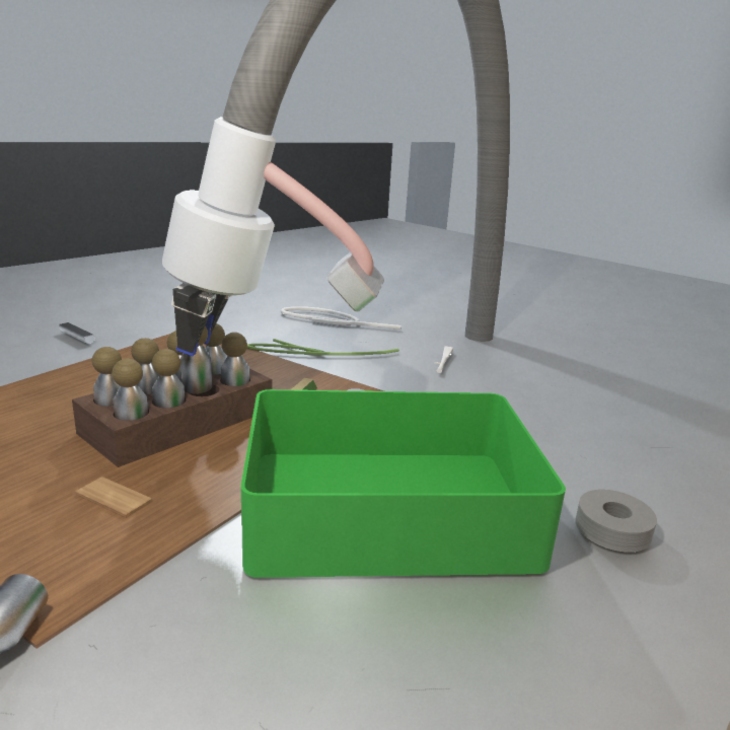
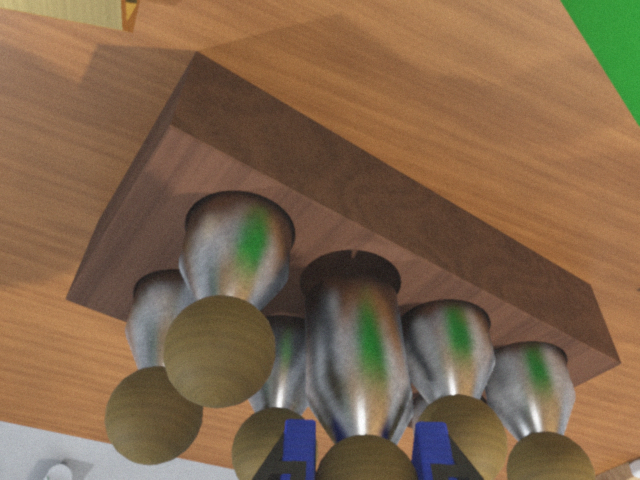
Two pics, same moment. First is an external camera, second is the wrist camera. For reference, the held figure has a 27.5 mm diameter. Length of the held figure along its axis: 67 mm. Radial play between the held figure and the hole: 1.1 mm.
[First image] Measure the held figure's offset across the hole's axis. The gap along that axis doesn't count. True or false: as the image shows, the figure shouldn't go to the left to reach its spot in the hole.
True
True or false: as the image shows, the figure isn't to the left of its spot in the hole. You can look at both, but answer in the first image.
False
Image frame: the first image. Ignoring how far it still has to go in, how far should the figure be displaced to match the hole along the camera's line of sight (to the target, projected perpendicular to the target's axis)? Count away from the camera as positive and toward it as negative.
-1.9 mm
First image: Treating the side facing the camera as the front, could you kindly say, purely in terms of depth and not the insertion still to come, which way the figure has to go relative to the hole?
Toward the front
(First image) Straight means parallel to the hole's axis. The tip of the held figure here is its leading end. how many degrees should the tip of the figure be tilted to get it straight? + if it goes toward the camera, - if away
+3°
